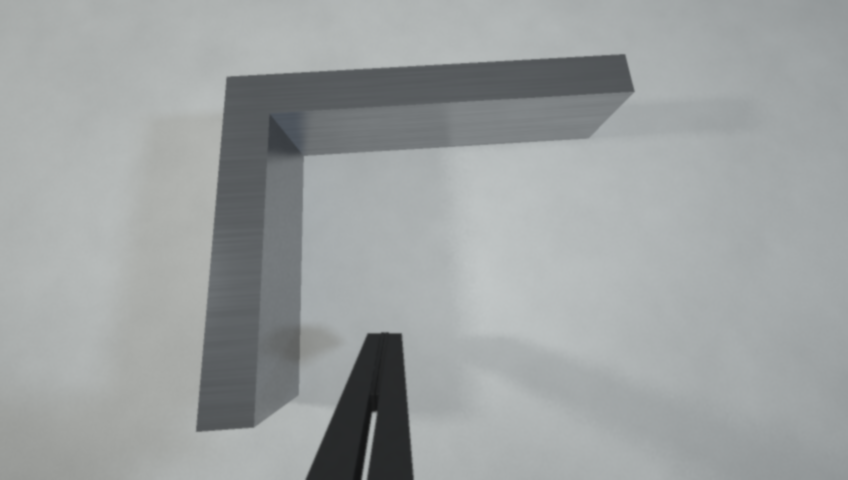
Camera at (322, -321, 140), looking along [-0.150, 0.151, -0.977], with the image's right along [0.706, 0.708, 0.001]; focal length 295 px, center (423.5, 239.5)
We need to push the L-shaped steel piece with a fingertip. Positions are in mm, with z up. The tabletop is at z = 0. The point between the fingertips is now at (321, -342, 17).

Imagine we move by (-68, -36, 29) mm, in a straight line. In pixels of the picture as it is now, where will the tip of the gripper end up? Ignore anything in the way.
(144, 275)

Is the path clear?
No.

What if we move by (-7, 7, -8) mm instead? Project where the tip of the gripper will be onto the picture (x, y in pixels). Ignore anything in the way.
(389, 314)
